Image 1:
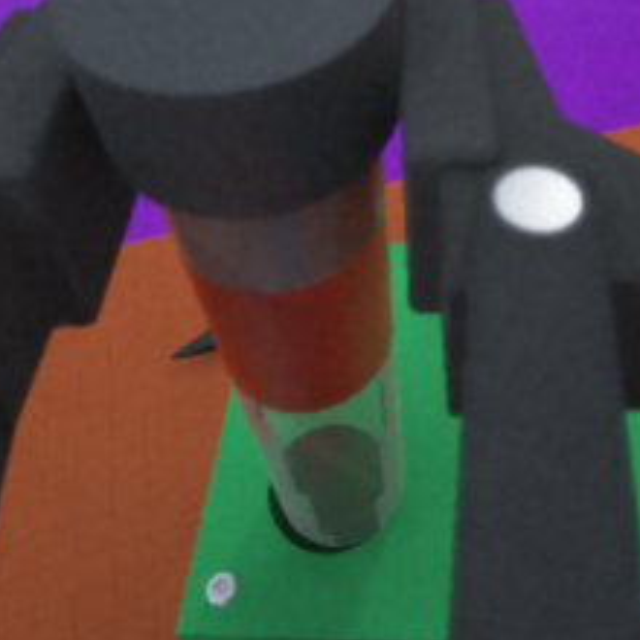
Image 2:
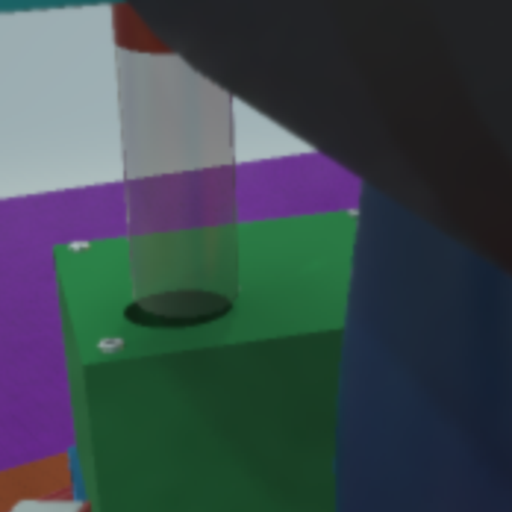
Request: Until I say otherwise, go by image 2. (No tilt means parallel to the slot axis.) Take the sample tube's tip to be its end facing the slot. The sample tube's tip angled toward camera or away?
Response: away
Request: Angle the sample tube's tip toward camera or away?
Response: toward
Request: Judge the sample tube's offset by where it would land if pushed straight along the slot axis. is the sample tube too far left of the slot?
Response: no
